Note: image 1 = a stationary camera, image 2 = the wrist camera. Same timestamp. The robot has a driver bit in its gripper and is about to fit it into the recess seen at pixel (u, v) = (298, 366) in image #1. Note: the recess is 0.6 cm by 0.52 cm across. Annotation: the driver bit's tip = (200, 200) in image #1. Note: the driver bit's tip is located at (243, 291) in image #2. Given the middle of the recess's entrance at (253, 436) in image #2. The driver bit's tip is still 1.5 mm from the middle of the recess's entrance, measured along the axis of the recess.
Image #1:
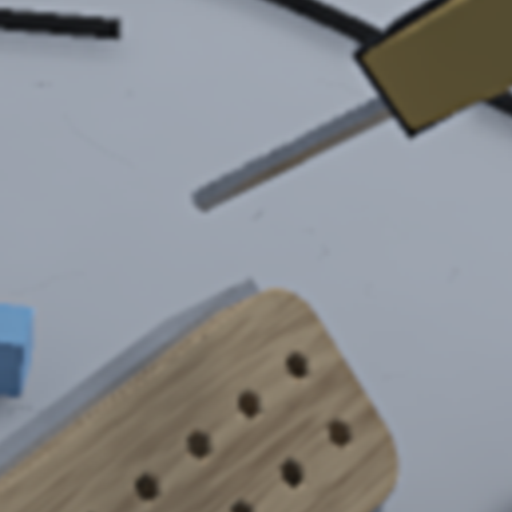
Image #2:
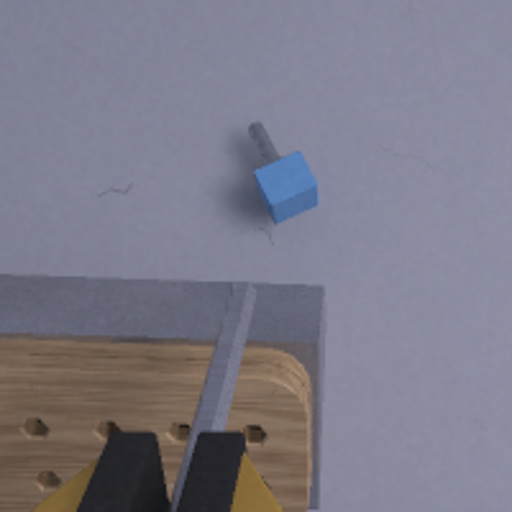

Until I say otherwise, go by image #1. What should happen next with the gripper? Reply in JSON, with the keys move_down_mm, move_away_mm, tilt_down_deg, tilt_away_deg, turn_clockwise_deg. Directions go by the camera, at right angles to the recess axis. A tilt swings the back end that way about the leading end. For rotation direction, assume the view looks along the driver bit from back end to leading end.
{"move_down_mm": 39.0, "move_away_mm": 5.4, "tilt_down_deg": -1, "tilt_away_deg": 0, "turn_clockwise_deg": 2}
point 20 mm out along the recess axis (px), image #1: (363, 337)
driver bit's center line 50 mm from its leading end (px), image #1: (363, 117)
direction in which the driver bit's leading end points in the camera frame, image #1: [-0.58, 0.40, 0.71]
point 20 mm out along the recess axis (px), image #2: (242, 492)
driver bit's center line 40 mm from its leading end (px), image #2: (214, 404)
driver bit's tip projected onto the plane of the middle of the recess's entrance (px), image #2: (244, 287)
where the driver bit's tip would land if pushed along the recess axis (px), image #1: (196, 203)
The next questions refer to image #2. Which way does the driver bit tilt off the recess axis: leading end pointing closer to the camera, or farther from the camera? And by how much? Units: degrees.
closer, 1 deg
